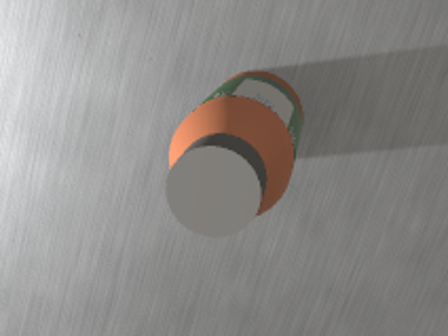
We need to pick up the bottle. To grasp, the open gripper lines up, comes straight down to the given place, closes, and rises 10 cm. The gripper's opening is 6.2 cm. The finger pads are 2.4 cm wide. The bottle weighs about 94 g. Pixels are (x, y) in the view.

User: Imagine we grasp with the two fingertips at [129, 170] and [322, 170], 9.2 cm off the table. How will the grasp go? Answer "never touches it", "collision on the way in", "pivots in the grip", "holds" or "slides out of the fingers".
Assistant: holds
